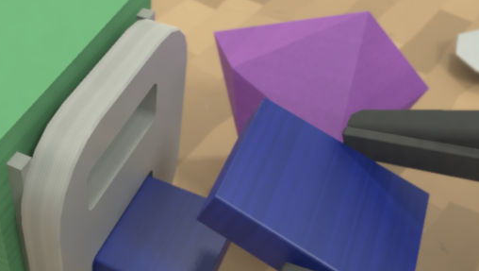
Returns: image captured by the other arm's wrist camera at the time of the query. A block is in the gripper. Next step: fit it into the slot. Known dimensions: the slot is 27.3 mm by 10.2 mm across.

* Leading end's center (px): [232, 155]
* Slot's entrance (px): [124, 144]
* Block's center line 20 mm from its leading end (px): [343, 223]
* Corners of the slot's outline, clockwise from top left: [157, 79], [155, 118], [88, 214], [86, 175]
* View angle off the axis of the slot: 71.6 degrees
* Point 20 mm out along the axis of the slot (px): [230, 183]
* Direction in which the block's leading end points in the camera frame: [-0.84, -0.52, 0.15]
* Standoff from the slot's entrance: 19.5 mm
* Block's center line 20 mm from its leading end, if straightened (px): [361, 200]
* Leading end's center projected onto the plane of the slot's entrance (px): [124, 117]
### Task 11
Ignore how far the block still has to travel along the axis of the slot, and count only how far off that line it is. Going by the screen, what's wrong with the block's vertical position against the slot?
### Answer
It's high
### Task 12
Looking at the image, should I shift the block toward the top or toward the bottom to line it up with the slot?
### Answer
Shift it toward the bottom of the image.
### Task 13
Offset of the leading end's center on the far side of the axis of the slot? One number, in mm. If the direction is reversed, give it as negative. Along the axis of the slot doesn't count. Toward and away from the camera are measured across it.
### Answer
-5.3
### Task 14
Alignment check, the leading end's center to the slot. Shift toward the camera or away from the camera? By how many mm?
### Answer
5.3 mm away
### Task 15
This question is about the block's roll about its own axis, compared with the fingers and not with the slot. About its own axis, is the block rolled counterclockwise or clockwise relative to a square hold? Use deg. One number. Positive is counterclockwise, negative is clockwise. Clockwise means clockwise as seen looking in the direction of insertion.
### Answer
-11.5
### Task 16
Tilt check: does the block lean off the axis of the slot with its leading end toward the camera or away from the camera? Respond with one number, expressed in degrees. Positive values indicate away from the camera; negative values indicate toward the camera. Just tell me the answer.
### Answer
-14.5
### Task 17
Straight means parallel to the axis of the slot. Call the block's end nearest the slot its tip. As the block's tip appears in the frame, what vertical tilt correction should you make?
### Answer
Tip tilted down
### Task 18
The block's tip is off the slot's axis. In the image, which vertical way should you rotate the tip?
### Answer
Down
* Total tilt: 18.6 degrees
